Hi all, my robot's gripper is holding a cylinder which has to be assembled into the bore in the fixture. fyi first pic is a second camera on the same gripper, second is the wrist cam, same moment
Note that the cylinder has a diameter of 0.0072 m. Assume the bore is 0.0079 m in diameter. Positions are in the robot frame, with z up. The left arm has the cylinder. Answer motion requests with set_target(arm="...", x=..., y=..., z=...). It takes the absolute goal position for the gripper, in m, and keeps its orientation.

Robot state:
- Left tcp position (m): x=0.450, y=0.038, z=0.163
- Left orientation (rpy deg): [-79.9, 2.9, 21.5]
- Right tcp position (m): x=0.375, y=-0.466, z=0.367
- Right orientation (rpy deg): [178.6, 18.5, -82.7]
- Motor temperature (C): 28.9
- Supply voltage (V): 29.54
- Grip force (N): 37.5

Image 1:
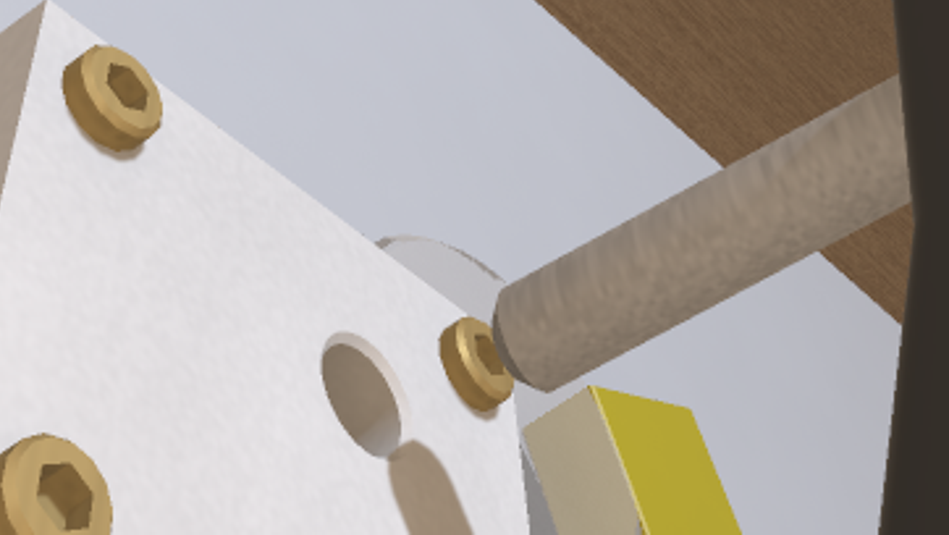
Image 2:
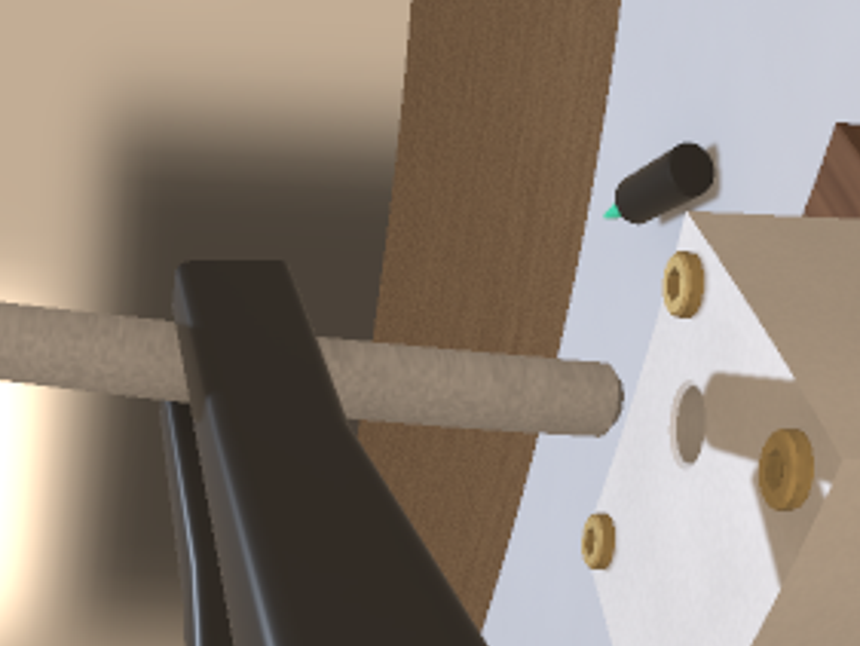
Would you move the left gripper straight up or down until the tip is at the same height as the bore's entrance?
set_target(arm="left", x=0.450, y=0.038, z=0.154)

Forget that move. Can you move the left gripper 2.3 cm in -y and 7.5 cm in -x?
set_target(arm="left", x=0.375, y=0.015, z=0.163)
